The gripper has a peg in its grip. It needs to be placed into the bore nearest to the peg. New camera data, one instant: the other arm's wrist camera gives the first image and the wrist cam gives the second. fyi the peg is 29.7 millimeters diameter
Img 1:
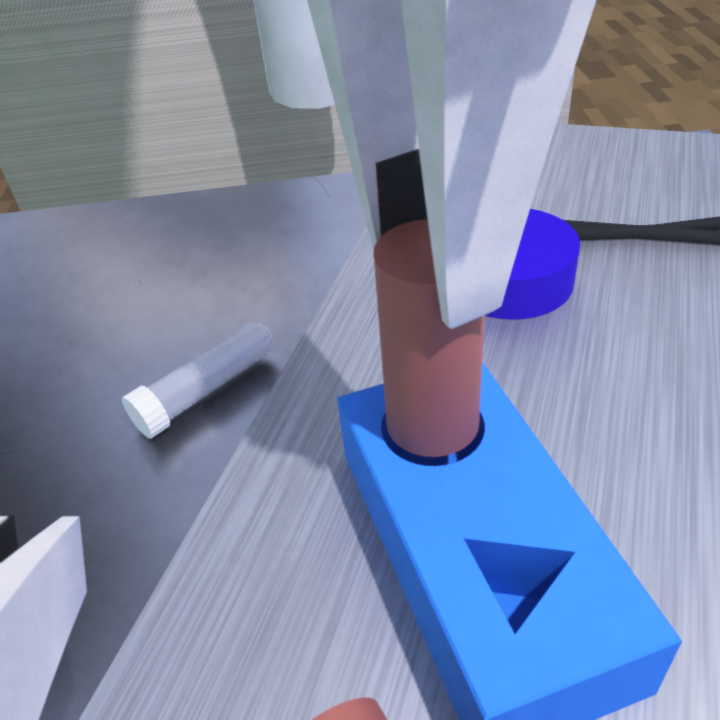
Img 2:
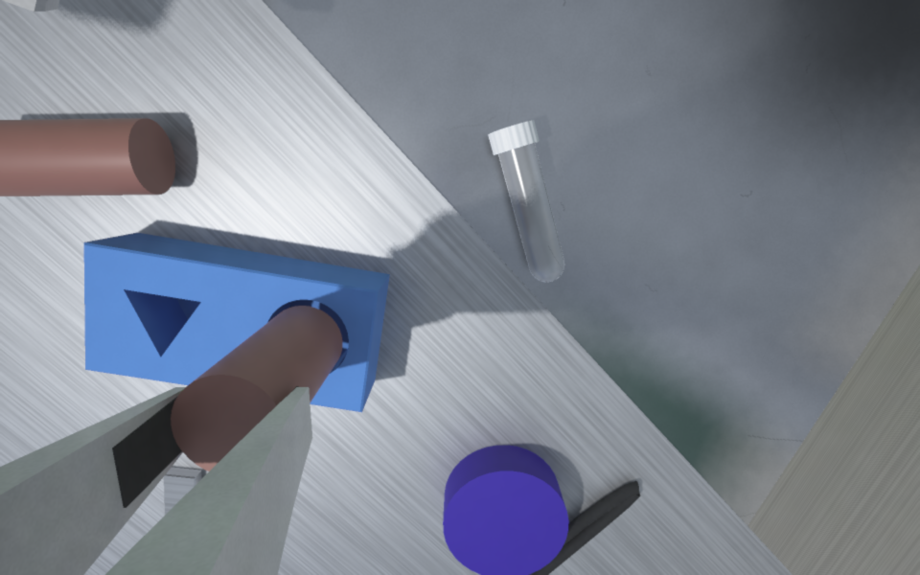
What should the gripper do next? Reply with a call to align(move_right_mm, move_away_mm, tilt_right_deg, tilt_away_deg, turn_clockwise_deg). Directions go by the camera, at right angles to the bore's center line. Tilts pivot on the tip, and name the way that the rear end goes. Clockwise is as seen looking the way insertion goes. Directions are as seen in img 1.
align(0.0, 0.0, 0, 0, 0)

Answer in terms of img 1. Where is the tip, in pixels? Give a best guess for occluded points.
[432, 421]

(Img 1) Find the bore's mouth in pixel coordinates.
[432, 425]

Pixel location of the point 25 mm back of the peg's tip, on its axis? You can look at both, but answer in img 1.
[431, 364]

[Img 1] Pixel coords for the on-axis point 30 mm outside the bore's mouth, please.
[431, 357]

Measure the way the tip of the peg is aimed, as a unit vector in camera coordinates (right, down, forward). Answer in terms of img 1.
[0.08, 0.73, 0.68]

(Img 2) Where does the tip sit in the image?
[305, 341]

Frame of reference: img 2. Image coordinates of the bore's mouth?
[306, 339]

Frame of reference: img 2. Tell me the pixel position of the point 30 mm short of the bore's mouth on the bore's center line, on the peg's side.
[279, 369]

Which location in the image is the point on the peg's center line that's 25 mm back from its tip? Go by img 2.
[282, 366]

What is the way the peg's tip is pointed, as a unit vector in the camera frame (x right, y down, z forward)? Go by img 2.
[0.00, -0.23, 0.97]

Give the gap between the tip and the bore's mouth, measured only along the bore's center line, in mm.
2

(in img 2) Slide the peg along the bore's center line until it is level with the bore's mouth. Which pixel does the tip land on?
[306, 339]

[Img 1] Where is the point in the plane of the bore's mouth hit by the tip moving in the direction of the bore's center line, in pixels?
[432, 425]
